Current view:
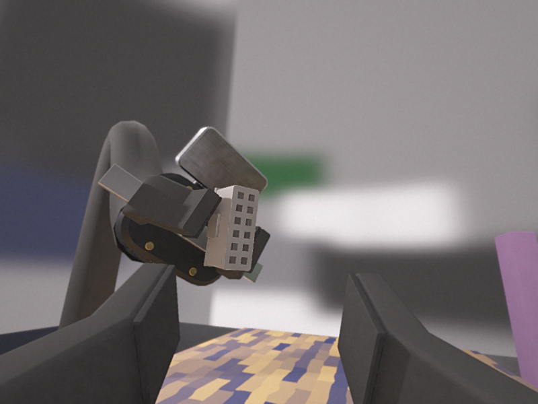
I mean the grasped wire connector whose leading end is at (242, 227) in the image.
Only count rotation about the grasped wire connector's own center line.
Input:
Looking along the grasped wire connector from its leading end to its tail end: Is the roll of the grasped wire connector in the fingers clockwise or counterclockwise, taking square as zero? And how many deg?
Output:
Counterclockwise, 25°

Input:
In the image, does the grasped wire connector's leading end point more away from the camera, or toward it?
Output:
Toward

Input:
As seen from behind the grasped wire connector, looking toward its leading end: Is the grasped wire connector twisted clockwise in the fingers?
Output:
Yes

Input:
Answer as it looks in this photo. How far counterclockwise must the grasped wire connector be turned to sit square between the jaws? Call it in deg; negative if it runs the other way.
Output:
-25
